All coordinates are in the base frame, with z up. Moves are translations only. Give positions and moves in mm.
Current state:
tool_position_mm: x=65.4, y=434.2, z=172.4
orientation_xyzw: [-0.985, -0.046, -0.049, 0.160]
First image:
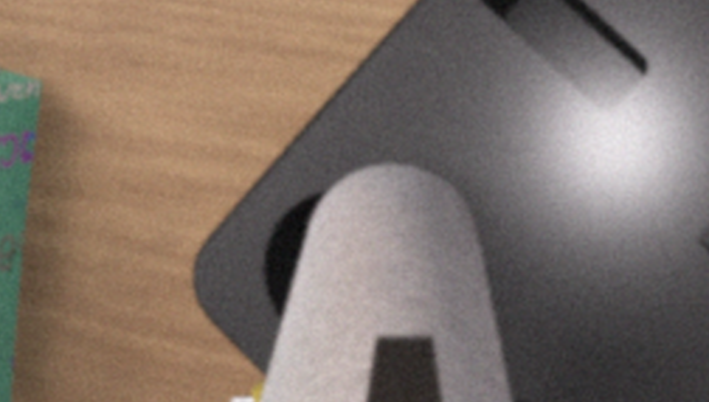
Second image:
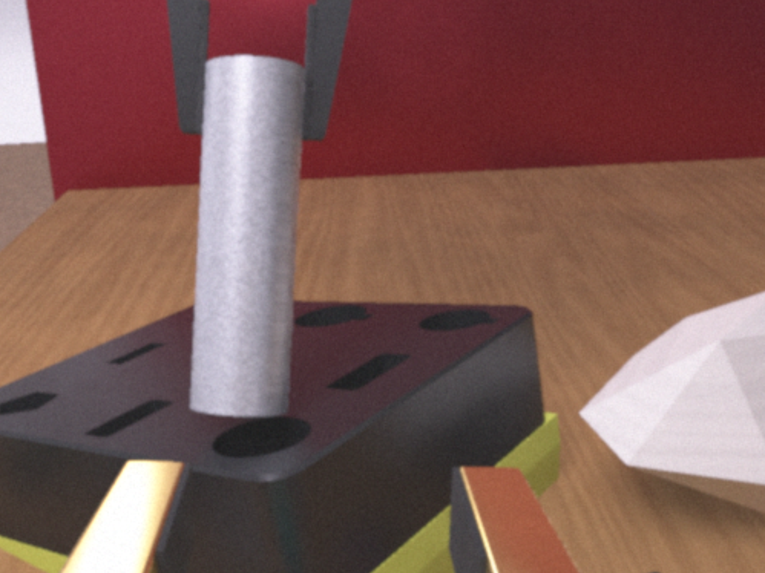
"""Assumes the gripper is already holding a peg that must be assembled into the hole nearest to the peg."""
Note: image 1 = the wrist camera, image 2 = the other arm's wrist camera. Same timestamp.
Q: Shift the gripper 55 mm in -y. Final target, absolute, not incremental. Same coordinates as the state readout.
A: x=65.4, y=379.2, z=172.4
